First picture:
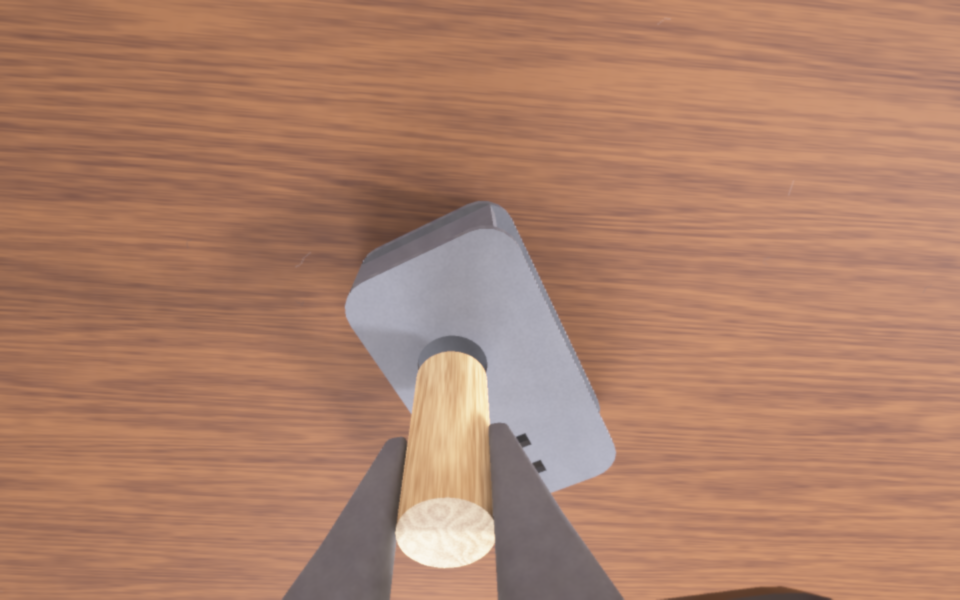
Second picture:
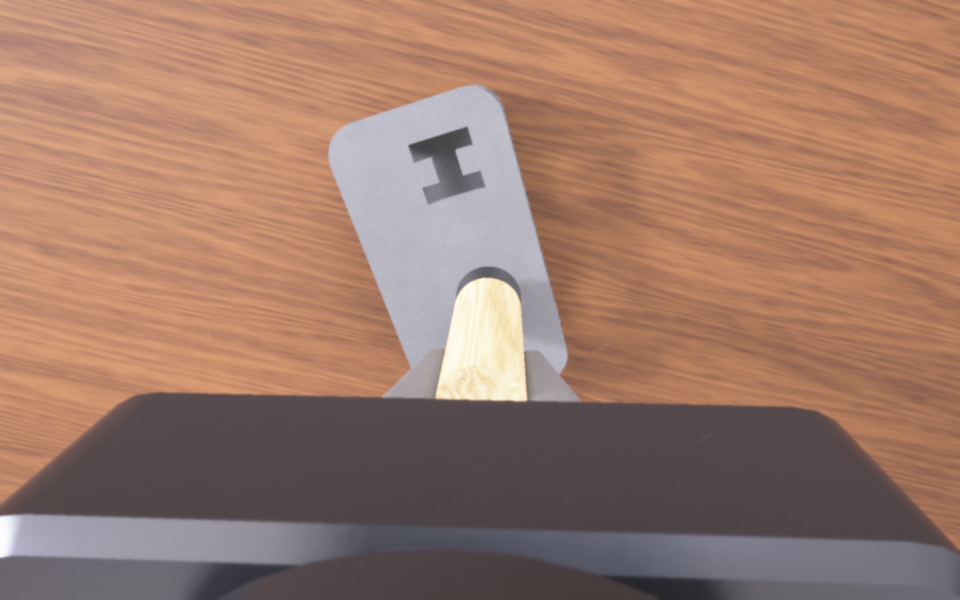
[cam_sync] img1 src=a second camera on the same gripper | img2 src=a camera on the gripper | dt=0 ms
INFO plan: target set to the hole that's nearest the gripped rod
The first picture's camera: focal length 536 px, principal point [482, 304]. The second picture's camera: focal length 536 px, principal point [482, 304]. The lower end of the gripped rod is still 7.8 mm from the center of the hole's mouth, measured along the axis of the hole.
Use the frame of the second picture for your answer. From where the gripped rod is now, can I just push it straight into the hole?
Yes. It's lined up and straight, so guide it straight in.
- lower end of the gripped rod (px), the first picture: [451, 381]
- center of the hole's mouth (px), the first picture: [452, 365]
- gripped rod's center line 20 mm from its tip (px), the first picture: [449, 432]
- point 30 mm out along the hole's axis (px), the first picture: [450, 440]
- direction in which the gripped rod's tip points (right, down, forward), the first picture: [-0.03, -0.46, 0.89]
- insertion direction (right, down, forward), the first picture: [-0.03, -0.46, 0.89]
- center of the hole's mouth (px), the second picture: [488, 296]
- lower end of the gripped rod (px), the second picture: [487, 308]
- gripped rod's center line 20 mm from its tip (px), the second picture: [485, 341]
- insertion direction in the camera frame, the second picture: [0.04, -0.40, 0.92]
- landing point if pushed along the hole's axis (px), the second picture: [488, 298]
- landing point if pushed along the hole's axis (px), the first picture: [452, 364]
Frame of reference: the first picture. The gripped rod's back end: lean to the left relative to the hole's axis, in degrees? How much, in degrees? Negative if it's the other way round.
0
